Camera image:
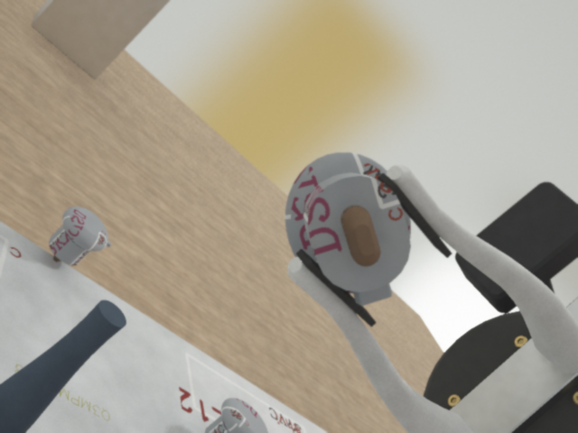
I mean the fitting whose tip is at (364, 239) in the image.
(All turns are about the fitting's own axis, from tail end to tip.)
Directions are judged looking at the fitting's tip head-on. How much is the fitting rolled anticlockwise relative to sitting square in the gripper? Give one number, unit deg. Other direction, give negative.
-25.9
